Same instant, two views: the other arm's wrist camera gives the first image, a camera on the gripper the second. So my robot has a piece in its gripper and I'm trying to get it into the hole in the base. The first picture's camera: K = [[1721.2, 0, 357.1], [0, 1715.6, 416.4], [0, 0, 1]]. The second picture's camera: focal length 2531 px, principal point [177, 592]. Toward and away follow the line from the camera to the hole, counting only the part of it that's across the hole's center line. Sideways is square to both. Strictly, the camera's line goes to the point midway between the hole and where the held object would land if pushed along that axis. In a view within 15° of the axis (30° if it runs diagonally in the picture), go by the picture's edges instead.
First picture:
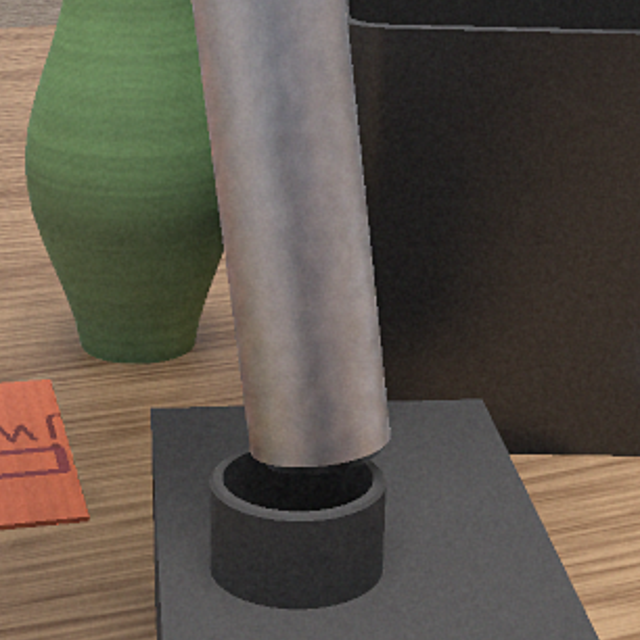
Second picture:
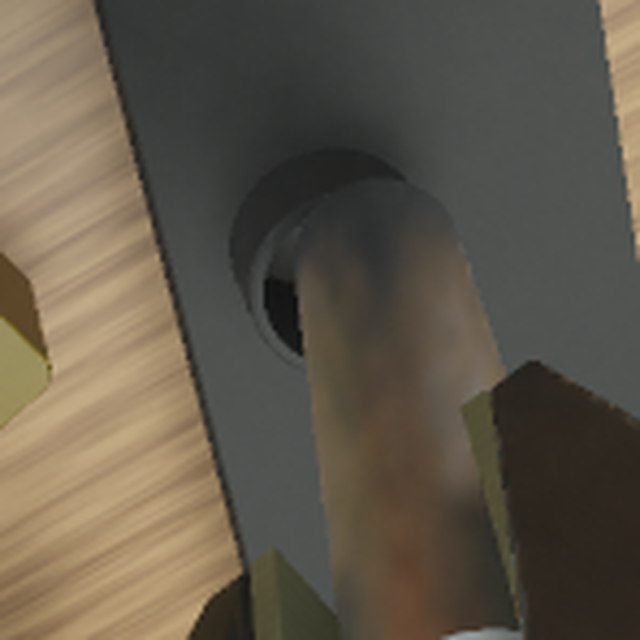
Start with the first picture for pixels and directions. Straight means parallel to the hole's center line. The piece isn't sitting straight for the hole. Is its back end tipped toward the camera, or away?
Away
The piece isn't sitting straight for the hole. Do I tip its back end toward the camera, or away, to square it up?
Toward
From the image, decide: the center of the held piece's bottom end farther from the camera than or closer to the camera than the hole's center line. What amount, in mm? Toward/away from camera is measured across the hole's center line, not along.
3.2 mm farther
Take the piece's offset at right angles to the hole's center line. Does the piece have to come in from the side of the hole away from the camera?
Yes
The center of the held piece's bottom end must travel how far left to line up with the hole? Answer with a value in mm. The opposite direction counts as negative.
+2.5
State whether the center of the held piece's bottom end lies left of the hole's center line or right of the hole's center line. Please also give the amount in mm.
2.5 mm right
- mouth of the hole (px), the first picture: [298, 476]
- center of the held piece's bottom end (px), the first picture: [321, 454]
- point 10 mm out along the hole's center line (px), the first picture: [299, 391]
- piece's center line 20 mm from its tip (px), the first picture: [300, 274]
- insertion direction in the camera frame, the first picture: [-0.03, 0.91, 0.41]
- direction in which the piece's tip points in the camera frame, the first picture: [0.10, 0.95, 0.30]
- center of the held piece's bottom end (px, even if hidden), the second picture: [376, 255]
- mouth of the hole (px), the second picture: [350, 287]
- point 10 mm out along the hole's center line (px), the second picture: [372, 332]
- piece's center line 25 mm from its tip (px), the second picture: [397, 347]
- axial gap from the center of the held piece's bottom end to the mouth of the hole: 1.2 mm
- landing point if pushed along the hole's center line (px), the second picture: [373, 250]
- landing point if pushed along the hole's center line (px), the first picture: [321, 464]
